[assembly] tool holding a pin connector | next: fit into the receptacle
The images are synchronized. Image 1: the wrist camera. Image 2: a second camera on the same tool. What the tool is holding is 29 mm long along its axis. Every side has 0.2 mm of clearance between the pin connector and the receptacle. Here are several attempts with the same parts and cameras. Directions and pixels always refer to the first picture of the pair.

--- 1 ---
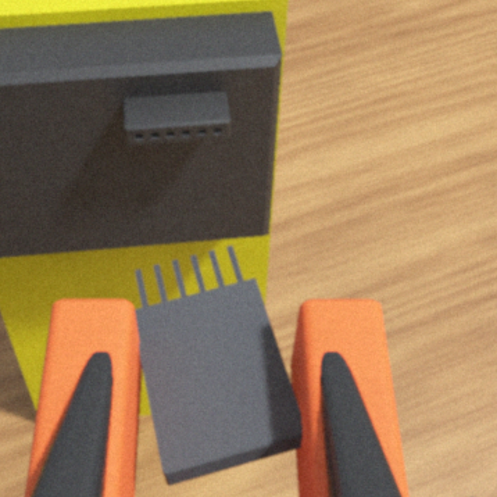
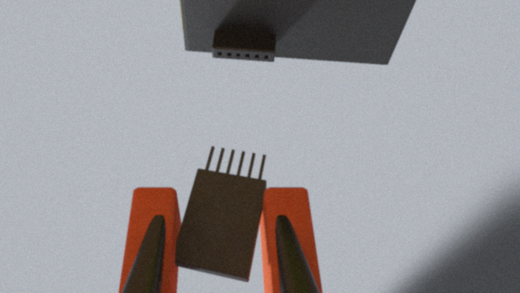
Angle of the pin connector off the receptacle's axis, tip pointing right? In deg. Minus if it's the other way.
-8
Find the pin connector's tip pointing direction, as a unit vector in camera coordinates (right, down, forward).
[-0.23, -0.65, 0.72]

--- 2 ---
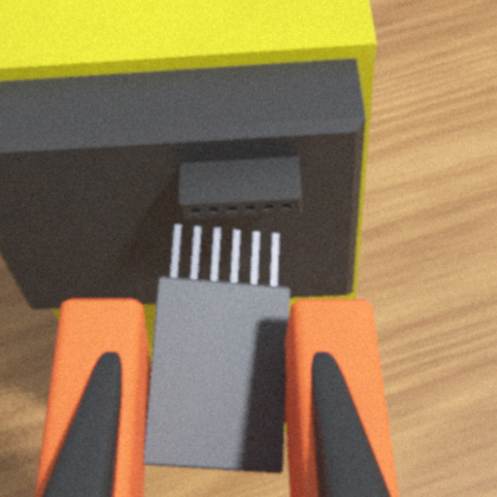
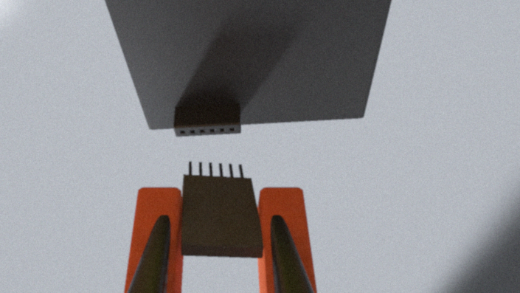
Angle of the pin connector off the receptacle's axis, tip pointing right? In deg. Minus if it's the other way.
4
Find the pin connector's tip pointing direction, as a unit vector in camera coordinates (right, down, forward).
[0.06, -0.94, 0.34]

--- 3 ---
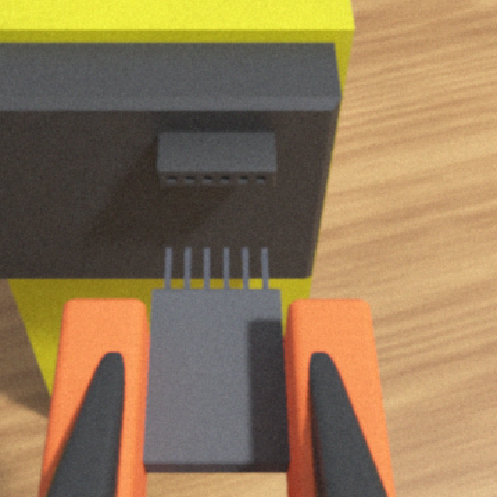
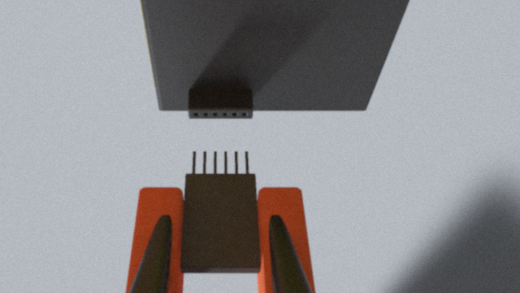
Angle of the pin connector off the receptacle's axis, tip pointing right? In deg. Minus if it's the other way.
0
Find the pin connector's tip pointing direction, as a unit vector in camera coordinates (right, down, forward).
[0.00, -0.75, 0.66]

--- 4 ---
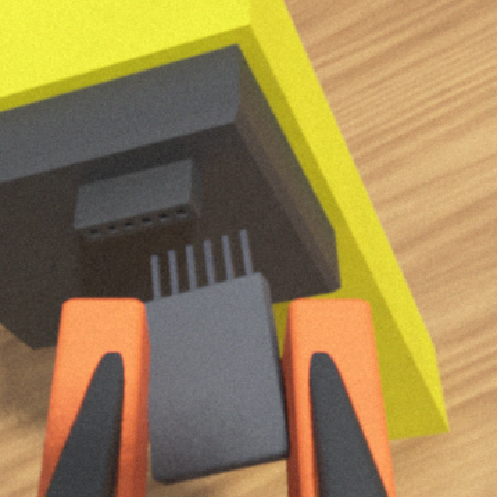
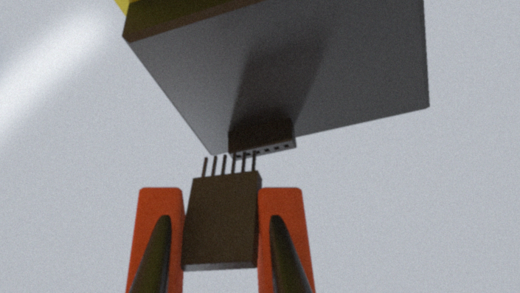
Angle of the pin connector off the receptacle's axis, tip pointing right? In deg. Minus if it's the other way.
-7
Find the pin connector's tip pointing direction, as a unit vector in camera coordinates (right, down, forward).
[-0.12, -0.80, 0.59]
